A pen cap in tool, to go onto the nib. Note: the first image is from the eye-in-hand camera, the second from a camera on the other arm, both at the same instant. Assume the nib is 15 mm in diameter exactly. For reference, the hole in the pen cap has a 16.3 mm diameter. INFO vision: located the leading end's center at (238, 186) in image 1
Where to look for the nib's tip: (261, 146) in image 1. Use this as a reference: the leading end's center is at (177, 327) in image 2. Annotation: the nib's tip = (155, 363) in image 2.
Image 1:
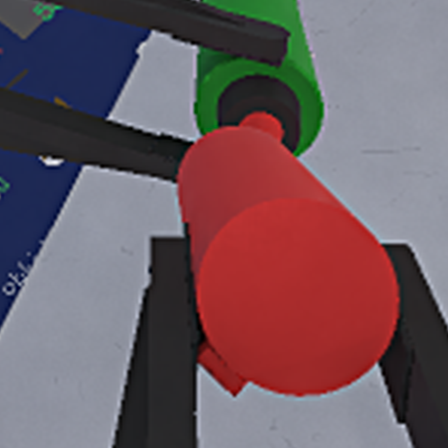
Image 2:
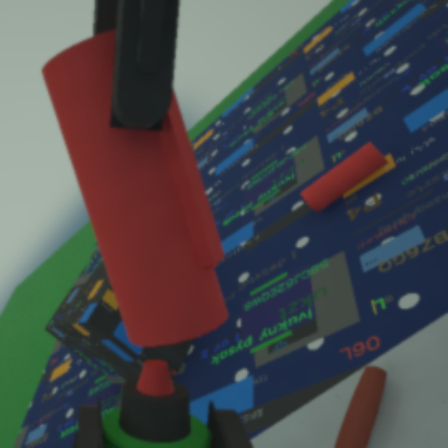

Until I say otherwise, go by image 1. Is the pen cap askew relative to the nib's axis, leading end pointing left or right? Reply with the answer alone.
Left
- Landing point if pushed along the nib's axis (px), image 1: (237, 161)
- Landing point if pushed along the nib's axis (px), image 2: (176, 369)

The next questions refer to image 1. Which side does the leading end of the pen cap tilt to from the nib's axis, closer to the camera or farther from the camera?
Farther

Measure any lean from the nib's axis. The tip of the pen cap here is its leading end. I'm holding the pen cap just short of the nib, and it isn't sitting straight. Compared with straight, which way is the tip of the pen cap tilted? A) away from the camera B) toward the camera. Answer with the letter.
A
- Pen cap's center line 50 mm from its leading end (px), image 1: (288, 280)

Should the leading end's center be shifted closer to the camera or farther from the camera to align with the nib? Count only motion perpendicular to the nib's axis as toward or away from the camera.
Closer
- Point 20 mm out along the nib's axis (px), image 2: (158, 268)
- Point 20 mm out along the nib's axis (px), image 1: (267, 208)
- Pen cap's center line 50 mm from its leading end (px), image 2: (99, 81)

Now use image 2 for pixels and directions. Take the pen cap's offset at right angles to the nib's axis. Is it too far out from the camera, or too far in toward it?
Too far in toward the camera, 2.6 mm.

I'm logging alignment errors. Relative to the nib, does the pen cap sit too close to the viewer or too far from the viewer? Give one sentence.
It sits too close to the viewer.

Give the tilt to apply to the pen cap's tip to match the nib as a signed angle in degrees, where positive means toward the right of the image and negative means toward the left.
-18°

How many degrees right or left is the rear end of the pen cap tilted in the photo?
18° left.
